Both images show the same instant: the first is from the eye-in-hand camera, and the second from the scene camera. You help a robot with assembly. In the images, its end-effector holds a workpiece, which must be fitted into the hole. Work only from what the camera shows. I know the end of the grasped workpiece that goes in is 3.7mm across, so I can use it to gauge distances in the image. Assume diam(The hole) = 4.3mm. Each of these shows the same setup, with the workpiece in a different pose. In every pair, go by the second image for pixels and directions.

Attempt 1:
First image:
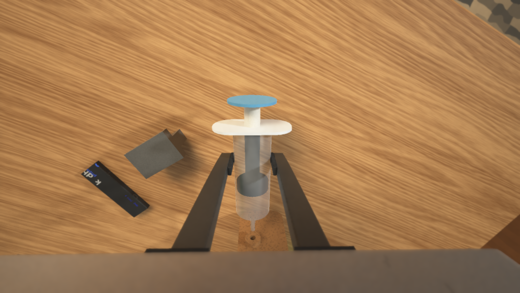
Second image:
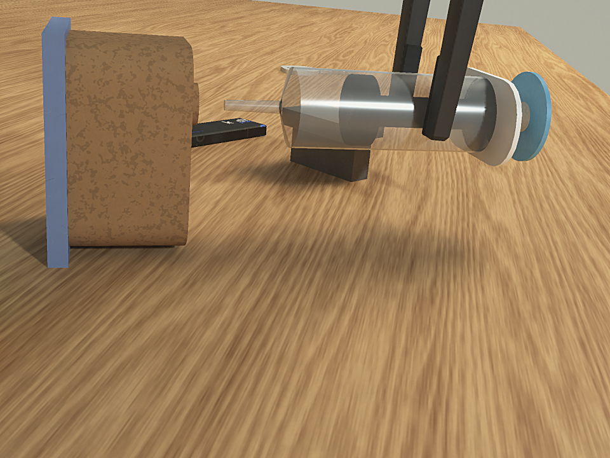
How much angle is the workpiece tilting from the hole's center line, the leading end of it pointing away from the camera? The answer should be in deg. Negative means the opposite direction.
0.0
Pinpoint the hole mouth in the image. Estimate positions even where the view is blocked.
(196, 104)

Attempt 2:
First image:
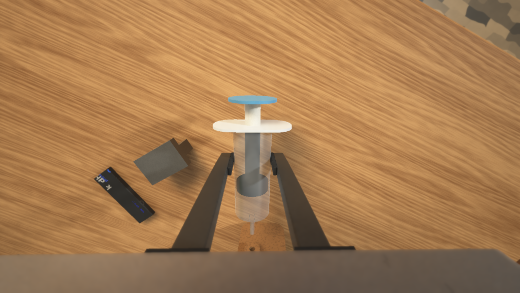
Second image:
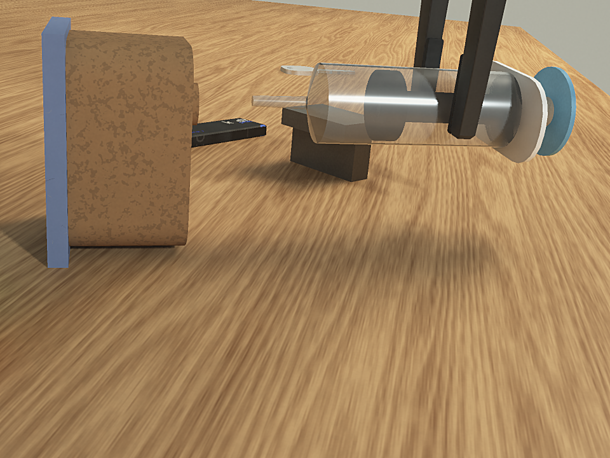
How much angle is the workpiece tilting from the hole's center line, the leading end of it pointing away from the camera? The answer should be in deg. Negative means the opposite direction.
0.1
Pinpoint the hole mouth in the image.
(196, 104)

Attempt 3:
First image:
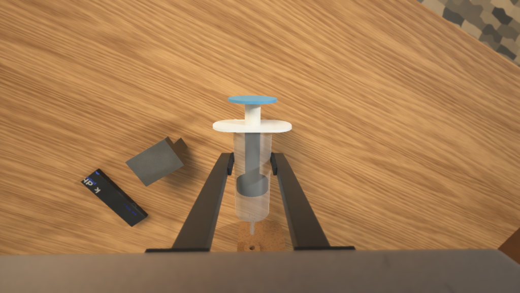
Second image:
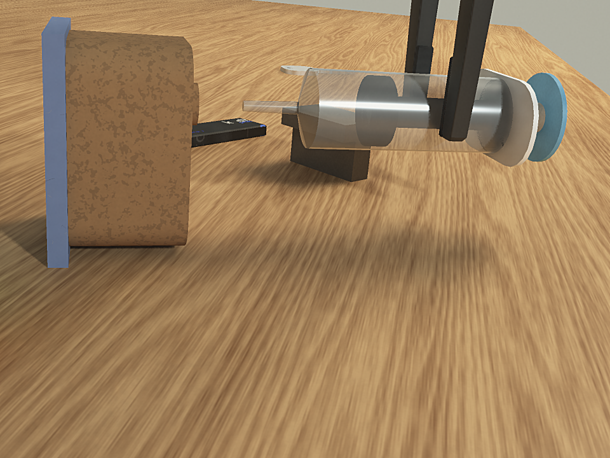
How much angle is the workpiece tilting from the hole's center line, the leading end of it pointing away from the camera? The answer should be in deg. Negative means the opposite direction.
0.0
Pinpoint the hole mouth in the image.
(196, 104)
